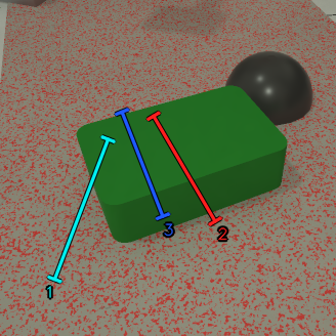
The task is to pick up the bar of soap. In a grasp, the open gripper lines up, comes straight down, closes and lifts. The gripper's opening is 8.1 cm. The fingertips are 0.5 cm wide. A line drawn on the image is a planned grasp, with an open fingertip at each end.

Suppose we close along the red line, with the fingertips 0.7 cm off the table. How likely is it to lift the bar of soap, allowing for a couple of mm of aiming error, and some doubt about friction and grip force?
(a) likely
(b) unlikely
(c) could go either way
a
